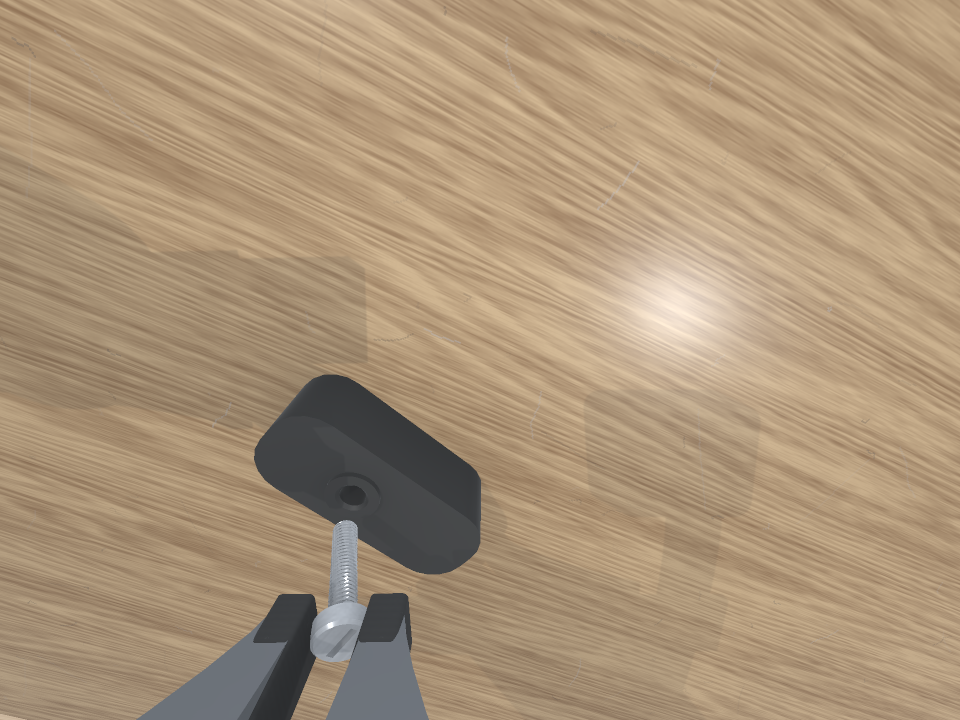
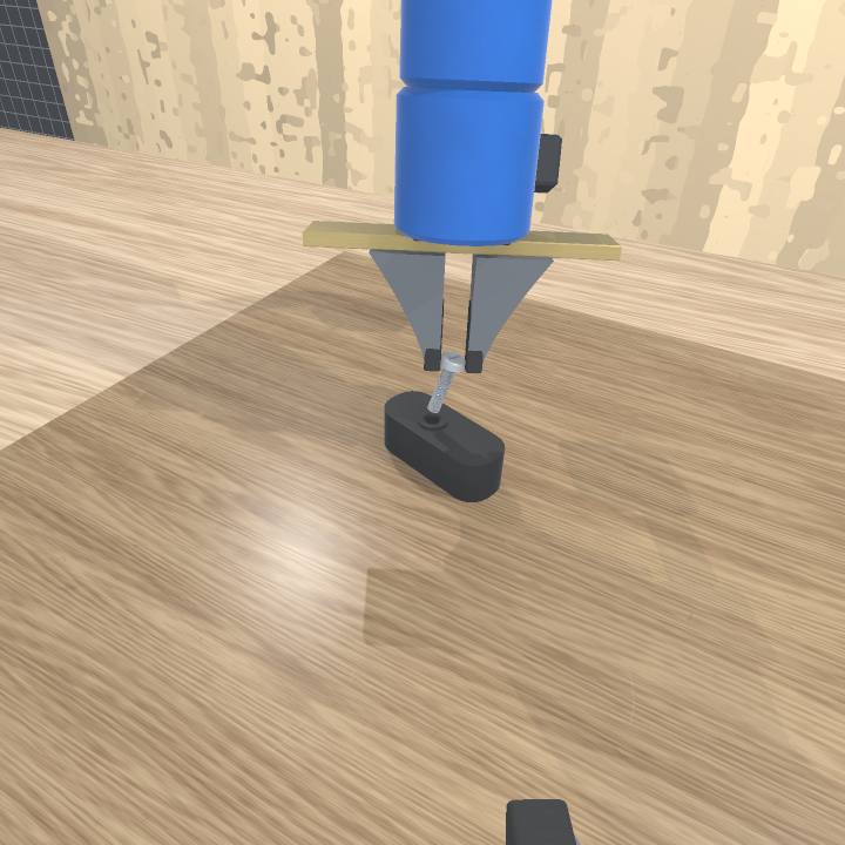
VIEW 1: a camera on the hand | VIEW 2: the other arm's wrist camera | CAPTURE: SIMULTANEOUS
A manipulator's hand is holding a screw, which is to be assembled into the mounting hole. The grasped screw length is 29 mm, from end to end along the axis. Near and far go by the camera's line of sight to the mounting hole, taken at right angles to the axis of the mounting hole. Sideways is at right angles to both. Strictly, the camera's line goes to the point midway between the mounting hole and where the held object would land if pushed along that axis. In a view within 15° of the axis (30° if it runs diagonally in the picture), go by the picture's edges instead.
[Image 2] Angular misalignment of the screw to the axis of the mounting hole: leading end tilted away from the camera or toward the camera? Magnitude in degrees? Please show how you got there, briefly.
Leading end at (433, 409)
20 mm back along its center line: (447, 374)
If it were straight, that would be at (435, 373)
The difference has a component of 0.7 px away from the camera
At about 1.19 px/mm, that's 0.7 / 1.19 = 0.6 mm
Its tail end leans asin(0.6 / 20) = 2° that way, so its leading end points toward the camera
=> toward, 2 deg
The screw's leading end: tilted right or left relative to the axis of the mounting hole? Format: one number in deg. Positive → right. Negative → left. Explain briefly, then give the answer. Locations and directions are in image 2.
Leading end at (433, 409)
20 mm back along its center line: (447, 374)
If it were straight, that would be at (435, 373)
The difference has a component of 12.4 px right
At about 2.2 px/mm, that's 12.4 / 2.2 = 5.6 mm
Its tail end leans asin(5.6 / 20) = 16° that way, so its leading end points left
=> -16
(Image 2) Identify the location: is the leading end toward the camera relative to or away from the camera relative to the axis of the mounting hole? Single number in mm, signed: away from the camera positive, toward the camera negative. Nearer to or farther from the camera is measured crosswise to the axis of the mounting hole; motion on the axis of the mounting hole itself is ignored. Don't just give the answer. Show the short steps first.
Image 2: leading end at (433, 409), mounting hole at (432, 418)
Image 1: leading end at (345, 528), mounting hole at (351, 498)
Let g be the gap along the axis, d the offset away from image 2's camera, and s the offset to the right in image 2
s ≈ 0.2 mm
In image 2 it looks 4.4 mm out along the axis: 0.8 g + 0.59 d = 4.4
In image 1 it looks 7.3 mm out along the axis: 0.72 g - 0.63 d - 0.29 s = 7.3
Solving: g = 7.7 mm, d = -2.9 mm
=> -2.9
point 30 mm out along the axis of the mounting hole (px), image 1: (307, 606)
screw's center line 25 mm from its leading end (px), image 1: (342, 621)
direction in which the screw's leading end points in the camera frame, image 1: [-0.27, -0.37, 0.89]
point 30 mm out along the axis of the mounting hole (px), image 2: (435, 365)
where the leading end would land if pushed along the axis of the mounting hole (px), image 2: (432, 422)
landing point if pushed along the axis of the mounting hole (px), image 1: (354, 506)
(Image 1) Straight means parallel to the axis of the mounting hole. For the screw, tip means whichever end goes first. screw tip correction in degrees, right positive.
14
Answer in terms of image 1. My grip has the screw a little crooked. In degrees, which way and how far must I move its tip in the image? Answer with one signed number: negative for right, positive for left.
-14°
